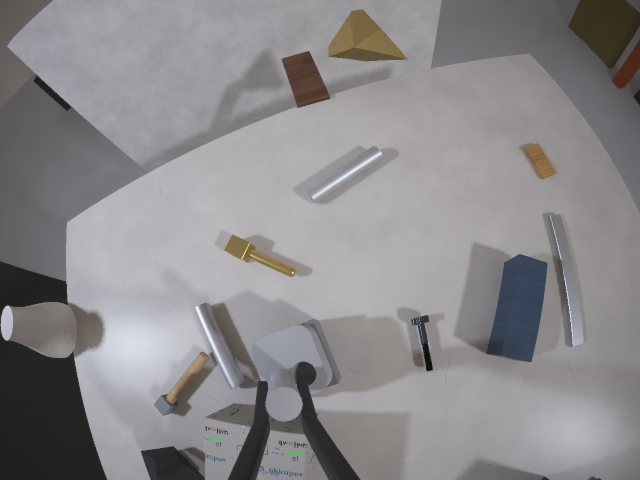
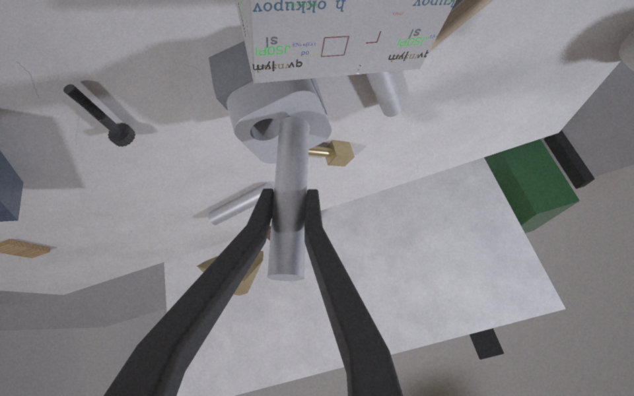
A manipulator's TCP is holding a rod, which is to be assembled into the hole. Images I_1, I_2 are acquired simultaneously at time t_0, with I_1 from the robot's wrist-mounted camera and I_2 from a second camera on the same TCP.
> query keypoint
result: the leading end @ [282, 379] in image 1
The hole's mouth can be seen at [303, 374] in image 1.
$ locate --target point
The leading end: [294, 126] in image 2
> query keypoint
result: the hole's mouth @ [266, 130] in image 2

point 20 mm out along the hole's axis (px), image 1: [295, 378]
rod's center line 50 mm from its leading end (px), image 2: [289, 215]
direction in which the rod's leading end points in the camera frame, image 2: [0.02, -0.91, 0.41]
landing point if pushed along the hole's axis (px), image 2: [291, 119]
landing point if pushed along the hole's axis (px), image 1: [284, 378]
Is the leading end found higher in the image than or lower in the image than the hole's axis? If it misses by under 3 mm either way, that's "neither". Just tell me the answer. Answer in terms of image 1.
lower
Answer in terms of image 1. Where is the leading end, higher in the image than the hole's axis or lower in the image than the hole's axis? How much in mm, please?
lower, 4 mm
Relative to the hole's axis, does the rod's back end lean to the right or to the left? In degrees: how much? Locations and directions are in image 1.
right, 19°
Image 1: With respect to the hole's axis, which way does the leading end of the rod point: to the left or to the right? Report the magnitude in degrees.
left, 19°
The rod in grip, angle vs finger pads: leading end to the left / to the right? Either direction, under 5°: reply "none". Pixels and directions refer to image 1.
none
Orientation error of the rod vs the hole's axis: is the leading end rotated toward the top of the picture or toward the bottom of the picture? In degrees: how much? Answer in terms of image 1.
down, 2°
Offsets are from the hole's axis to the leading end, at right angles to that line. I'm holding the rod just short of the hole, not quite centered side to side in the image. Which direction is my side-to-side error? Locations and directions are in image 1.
Leftward.
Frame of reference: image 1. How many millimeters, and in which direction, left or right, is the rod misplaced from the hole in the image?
14 mm, left
